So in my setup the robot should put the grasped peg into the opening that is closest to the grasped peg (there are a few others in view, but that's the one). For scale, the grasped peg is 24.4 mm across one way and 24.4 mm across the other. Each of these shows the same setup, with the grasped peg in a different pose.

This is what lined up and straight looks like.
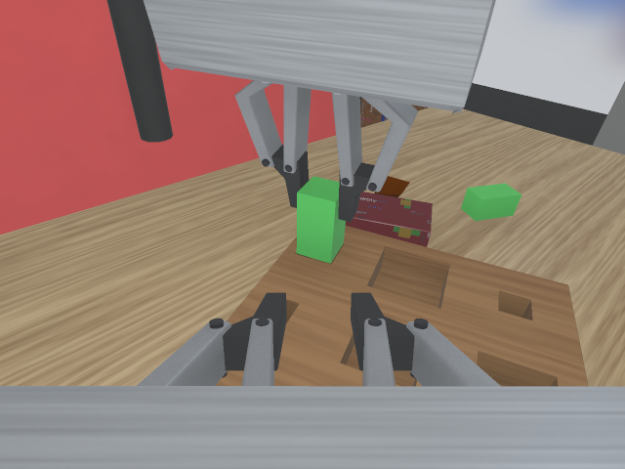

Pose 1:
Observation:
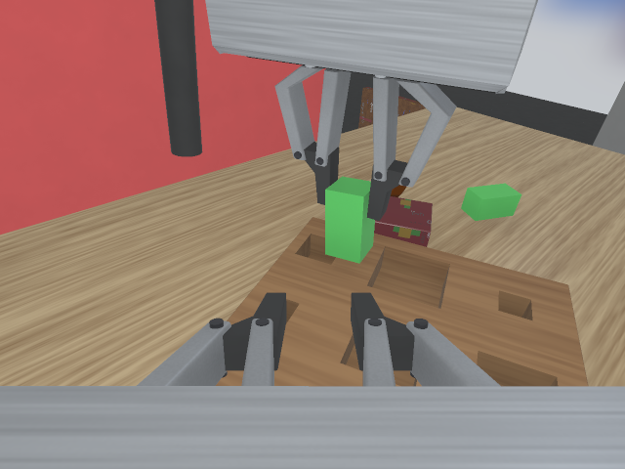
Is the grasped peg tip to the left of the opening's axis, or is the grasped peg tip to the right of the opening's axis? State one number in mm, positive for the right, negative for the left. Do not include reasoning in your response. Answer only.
19.6
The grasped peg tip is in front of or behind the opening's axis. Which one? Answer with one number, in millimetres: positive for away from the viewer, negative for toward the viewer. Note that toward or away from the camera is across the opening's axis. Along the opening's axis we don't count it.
-1.6
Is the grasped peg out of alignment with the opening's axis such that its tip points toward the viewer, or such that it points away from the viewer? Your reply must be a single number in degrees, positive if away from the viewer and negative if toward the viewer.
-5.7
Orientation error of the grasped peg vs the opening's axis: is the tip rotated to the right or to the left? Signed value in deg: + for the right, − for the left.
3.3
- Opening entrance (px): (320, 248)
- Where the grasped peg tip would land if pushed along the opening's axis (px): (349, 252)
